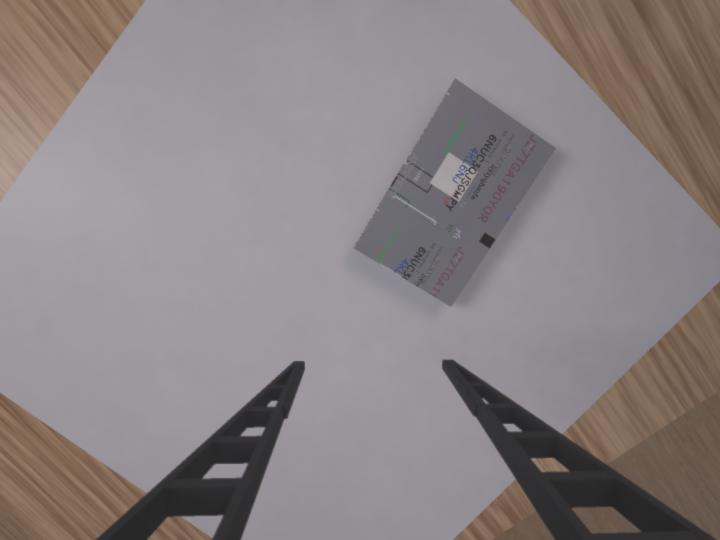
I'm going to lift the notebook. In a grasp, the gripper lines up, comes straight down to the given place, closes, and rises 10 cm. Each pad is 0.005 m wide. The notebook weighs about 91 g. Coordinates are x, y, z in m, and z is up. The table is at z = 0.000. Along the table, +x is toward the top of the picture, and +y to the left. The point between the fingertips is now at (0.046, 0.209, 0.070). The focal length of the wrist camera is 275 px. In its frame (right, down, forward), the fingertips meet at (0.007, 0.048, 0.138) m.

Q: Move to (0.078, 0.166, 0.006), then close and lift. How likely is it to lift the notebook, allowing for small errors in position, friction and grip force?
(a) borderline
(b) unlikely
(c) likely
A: b

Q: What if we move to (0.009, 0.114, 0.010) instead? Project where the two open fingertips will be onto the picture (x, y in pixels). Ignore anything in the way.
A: (449, 372) and (540, 371)

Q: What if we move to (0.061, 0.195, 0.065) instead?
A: (334, 331) and (468, 330)

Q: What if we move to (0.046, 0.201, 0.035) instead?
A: (328, 338) and (437, 338)

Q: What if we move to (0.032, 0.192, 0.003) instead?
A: (344, 340) and (435, 339)

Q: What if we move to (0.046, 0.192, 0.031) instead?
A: (342, 336) and (449, 335)

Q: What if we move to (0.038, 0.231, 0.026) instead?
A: (283, 346) and (388, 345)

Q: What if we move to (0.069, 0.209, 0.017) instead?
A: (317, 296) and (418, 295)
